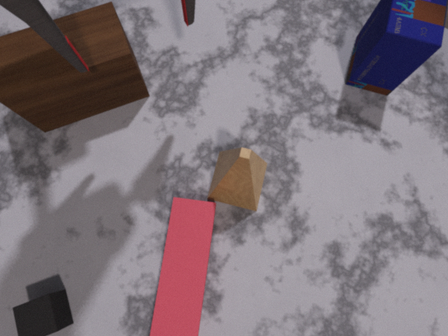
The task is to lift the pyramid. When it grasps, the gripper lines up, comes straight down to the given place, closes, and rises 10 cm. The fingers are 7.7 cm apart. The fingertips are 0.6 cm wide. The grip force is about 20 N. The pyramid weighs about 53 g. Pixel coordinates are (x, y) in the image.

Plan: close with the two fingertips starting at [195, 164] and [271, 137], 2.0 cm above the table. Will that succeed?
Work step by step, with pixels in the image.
Way in: clear.
The fingers overlap it by 1.9 cm from their tips.
They meet a corner or a slope.
That's too steep for friction to hold.
Answer: No.
